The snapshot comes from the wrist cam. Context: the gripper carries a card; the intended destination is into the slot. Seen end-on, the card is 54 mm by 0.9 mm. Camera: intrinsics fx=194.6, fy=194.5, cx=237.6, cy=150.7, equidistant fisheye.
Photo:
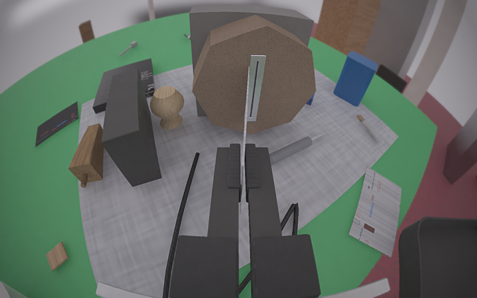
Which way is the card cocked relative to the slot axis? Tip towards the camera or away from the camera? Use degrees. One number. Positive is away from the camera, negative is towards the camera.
4
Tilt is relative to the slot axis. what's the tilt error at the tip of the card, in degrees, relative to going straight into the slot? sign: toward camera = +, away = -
-4°
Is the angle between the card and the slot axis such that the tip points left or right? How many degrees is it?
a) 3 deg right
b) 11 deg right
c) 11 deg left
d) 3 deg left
b
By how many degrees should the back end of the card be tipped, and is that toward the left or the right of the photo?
11°, toward the right.
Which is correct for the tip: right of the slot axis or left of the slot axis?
left
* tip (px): (247, 96)
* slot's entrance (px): (253, 92)
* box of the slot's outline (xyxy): [249, 62, 258, 116]
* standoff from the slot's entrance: 0.5 mm
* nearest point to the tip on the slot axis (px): (254, 92)
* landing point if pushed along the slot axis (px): (247, 96)
